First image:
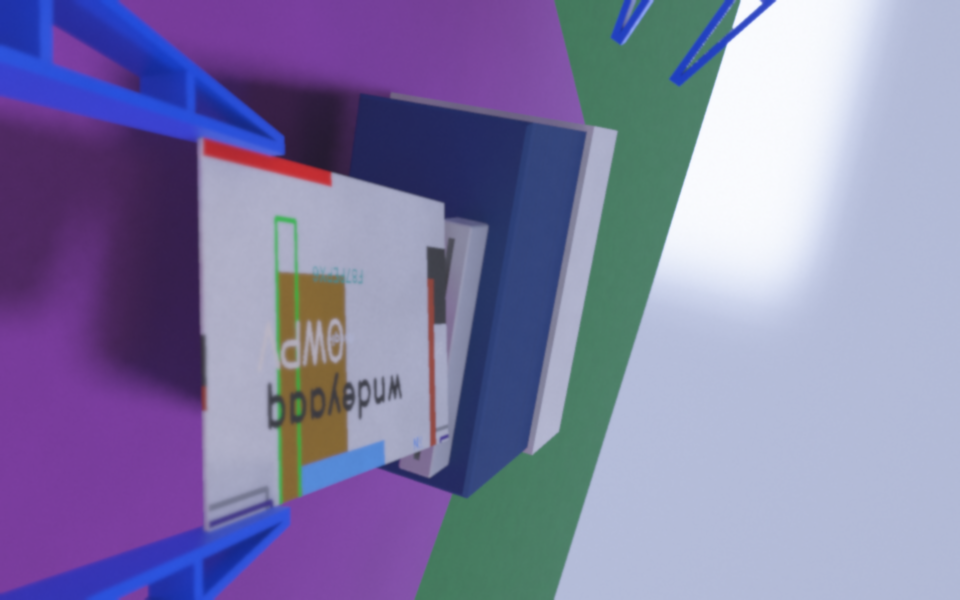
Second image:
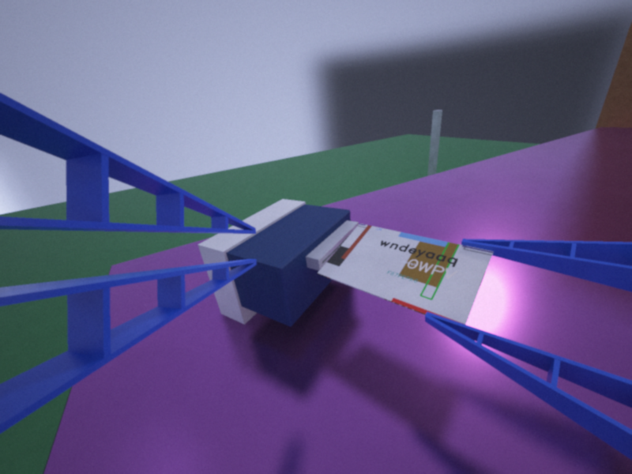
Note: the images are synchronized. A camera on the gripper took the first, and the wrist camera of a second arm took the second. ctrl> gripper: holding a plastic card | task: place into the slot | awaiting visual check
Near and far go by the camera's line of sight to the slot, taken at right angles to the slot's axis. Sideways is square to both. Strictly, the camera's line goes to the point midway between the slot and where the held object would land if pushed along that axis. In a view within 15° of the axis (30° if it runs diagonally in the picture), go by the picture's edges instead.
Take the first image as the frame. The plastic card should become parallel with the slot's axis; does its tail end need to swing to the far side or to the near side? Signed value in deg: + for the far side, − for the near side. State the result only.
5
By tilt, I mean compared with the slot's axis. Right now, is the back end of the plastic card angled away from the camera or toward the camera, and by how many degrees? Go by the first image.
Toward the camera, 5 degrees
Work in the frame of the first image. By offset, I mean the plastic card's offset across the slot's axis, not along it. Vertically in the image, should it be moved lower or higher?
Lower
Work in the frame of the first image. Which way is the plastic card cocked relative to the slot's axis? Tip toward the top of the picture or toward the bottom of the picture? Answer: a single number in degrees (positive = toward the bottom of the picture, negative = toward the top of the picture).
6
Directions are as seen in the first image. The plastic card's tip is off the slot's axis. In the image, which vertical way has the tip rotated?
Down
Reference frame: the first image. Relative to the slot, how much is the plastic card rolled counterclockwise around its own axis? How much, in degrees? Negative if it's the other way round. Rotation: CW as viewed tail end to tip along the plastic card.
14
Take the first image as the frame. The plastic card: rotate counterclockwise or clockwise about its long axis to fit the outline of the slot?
clockwise
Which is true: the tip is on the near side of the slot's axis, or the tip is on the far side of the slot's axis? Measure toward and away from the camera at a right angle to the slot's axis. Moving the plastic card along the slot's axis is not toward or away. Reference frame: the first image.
near side
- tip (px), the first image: (444, 321)
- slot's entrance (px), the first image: (433, 351)
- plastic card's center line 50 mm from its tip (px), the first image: (334, 327)
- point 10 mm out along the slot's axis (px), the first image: (414, 359)
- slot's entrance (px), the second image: (341, 244)
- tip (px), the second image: (340, 246)
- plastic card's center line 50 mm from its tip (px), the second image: (410, 266)
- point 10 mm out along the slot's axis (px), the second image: (354, 246)
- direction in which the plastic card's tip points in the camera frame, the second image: [-0.77, -0.21, 0.61]
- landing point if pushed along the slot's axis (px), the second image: (335, 245)
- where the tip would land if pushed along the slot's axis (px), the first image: (451, 319)
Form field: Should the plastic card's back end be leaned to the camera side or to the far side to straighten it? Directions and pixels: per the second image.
The back end should be leaned 7° to the far side.
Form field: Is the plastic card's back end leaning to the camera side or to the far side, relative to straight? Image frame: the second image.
The back end leans 7° to the camera side.
